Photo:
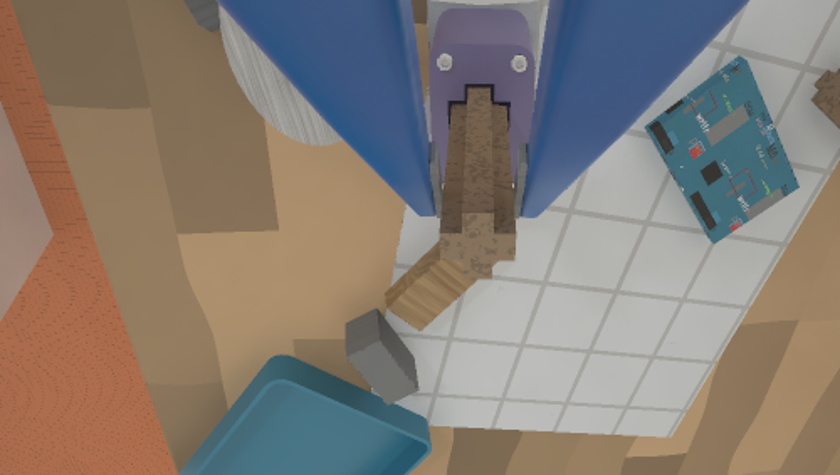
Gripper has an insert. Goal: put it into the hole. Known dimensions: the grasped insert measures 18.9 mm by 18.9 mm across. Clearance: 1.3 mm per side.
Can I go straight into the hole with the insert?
Yes. It's lined up and straight, so guide it straight in.
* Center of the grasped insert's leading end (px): [479, 116]
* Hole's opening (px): [479, 116]
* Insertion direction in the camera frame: [0.00, -0.66, 0.75]
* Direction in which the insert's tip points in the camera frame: [0.00, -0.66, 0.75]
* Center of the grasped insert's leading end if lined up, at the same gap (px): [479, 116]
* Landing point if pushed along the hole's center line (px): [479, 116]
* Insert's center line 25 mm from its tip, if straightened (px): [478, 145]
